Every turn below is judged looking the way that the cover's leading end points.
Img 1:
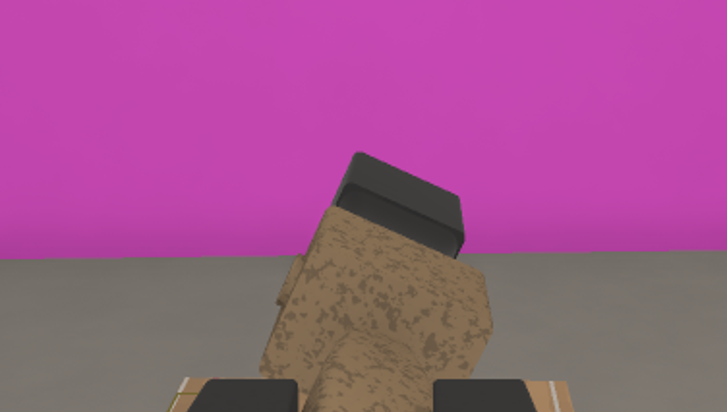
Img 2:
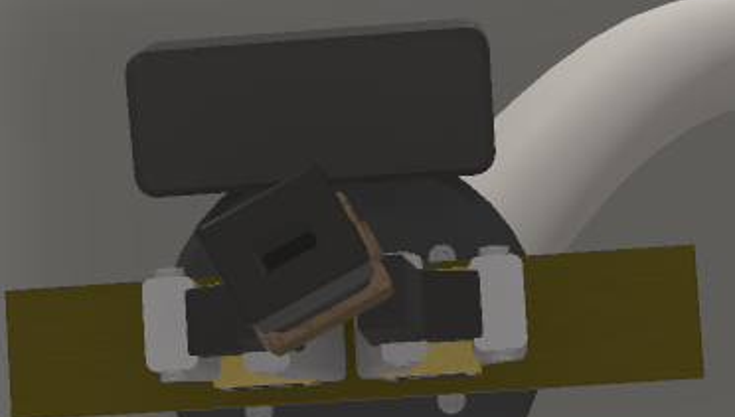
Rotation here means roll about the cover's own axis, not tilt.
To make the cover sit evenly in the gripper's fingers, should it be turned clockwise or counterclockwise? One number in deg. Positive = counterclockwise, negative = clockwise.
+25
